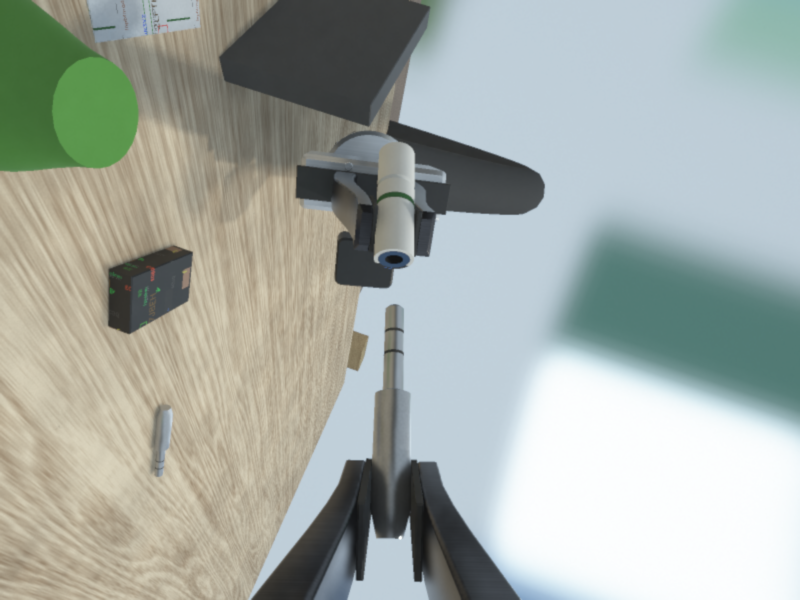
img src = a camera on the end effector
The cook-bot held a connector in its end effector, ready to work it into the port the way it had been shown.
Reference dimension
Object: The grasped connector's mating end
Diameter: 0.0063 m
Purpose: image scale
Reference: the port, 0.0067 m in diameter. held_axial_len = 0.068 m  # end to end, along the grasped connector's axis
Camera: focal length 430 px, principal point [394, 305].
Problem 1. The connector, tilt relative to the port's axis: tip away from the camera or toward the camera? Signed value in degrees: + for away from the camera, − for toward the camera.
4.4

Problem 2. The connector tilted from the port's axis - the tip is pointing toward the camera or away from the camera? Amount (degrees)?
away, 4.4°

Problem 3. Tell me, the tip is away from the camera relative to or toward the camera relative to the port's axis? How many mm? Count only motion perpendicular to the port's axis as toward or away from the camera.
toward, 2 mm

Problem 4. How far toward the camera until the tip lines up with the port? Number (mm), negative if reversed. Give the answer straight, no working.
-2

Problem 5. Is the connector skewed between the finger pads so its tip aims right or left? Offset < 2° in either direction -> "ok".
ok
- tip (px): [394, 307]
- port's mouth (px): [394, 259]
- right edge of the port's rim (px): [403, 259]
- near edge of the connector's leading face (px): [394, 304]
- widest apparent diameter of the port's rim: 18 px
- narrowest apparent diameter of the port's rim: 9 px
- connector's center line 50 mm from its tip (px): [391, 464]
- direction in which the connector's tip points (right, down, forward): [0.02, -0.88, 0.48]
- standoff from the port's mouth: 20 mm
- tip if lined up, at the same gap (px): [392, 309]
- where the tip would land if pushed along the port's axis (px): [396, 256]
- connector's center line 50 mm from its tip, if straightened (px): [391, 465]
